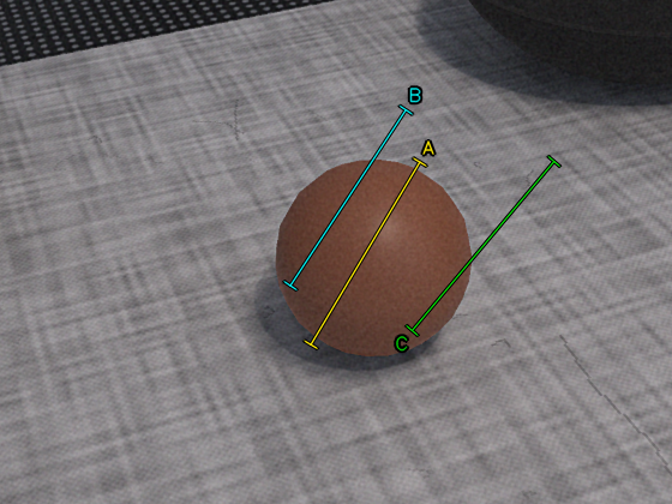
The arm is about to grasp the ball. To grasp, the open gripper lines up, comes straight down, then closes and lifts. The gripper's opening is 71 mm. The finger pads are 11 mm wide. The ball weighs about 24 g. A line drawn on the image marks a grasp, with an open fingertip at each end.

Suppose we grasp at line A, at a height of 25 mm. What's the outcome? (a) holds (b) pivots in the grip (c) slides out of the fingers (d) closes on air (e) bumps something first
a
